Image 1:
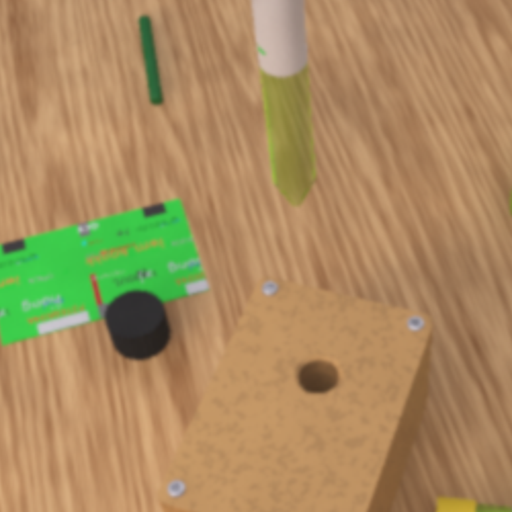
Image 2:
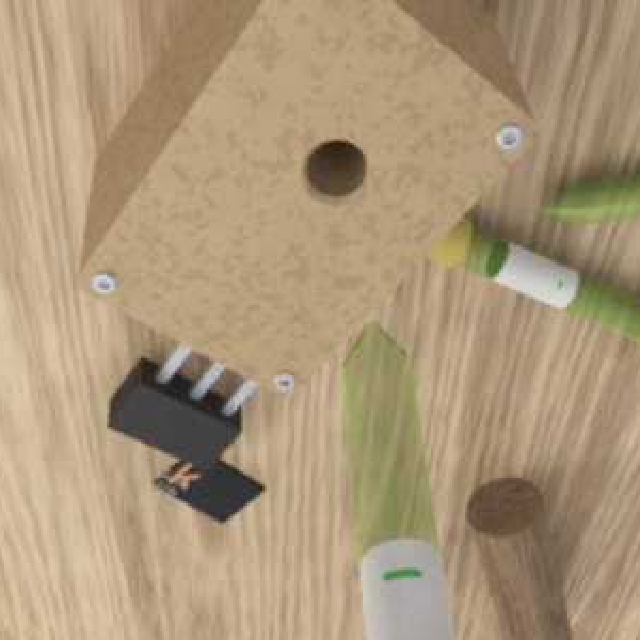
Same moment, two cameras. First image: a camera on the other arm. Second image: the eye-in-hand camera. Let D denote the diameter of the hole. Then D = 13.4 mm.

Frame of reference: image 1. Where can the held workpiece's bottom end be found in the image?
(296, 202)
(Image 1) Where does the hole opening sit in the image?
(318, 374)
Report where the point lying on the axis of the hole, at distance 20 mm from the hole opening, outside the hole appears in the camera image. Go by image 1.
(315, 337)
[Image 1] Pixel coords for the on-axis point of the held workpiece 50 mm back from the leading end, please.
(283, 58)
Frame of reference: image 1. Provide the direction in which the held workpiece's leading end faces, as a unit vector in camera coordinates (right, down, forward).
[0.05, 0.50, 0.86]
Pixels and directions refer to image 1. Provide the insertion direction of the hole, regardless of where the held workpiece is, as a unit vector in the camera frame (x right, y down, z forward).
[0.06, 0.54, 0.84]
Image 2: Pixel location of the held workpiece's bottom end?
(371, 328)
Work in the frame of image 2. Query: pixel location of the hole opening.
(337, 172)
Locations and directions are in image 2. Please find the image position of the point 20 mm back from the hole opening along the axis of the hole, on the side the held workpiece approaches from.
(344, 223)
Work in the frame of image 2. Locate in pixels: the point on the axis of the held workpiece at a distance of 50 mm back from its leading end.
(400, 565)
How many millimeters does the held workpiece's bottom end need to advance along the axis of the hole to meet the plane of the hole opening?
68 mm
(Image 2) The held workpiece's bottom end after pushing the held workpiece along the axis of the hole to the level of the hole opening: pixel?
(340, 123)
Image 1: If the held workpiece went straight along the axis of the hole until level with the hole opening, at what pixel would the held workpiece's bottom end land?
(309, 348)
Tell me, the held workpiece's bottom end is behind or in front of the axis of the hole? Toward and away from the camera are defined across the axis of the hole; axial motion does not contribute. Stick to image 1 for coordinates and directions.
Behind
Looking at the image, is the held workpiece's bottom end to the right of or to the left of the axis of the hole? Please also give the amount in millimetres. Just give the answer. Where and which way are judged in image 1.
Left, 2 mm
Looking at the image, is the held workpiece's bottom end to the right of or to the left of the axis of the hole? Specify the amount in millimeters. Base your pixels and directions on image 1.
Left, 2 mm
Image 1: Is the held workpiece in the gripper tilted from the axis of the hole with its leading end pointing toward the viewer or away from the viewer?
Away
